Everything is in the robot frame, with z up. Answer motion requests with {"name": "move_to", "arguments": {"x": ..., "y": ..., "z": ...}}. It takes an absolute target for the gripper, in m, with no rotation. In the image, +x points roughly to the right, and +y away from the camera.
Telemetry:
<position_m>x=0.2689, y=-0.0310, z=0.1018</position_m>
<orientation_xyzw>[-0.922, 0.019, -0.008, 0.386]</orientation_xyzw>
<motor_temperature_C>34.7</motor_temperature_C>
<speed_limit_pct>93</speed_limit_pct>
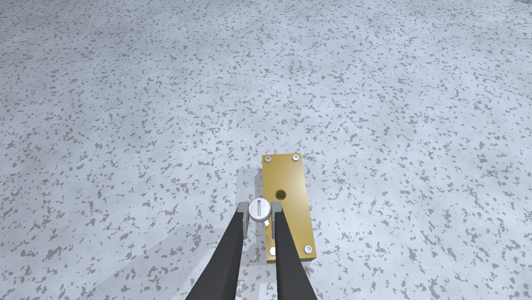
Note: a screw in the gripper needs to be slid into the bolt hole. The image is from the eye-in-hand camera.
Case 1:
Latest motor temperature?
34.7 C

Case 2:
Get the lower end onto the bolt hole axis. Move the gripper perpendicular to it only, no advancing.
{"name": "move_to", "arguments": {"x": 0.2829, "y": -0.0092, "z": 0.1018}}
